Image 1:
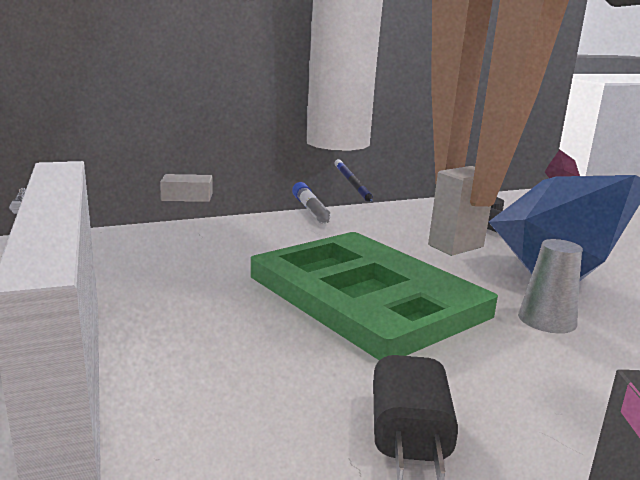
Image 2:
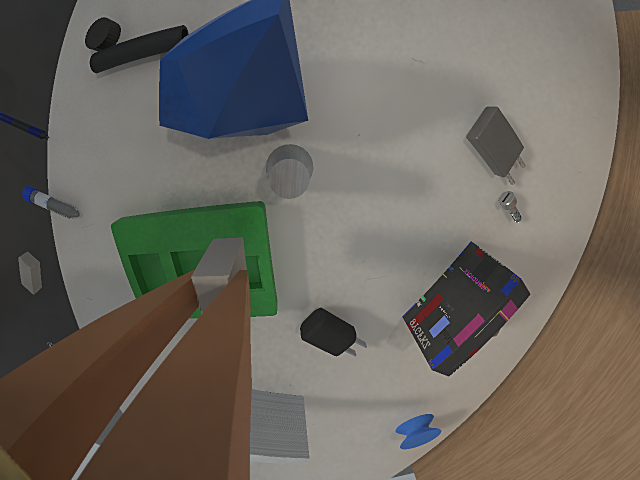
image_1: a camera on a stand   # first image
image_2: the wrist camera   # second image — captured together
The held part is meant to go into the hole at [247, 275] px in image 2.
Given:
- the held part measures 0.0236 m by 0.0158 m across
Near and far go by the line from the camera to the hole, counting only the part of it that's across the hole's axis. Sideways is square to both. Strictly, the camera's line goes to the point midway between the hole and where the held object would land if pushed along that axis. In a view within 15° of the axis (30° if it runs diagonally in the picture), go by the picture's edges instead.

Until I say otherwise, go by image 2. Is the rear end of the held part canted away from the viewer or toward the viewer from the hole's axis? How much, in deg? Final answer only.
Toward, 1°
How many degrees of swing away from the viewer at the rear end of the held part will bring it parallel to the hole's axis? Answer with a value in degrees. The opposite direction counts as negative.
1
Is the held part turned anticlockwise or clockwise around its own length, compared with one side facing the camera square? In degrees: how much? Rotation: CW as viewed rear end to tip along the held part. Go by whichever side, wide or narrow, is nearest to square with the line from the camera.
Anticlockwise, 27°
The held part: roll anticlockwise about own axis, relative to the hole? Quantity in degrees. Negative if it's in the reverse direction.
-2
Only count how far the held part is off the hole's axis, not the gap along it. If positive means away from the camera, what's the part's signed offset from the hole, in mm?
-22.7 mm
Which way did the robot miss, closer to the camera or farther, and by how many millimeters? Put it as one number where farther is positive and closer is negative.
-22.7 mm
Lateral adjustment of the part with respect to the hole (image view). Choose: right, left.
Right
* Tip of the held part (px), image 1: (455, 247)
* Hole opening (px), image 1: (416, 305)
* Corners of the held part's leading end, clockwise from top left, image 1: (430, 246), (459, 238), (480, 247), (451, 256)
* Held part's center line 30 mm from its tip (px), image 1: (464, 189)
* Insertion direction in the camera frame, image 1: [-0.04, 0.93, 0.36]
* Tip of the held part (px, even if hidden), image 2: (231, 258)
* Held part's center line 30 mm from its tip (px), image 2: (219, 289)
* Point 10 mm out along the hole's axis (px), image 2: (245, 283)
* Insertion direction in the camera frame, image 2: [-0.11, -0.39, 0.91]
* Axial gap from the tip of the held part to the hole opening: 25.4 mm
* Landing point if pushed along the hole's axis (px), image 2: (239, 239)
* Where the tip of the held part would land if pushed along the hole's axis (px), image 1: (449, 292)
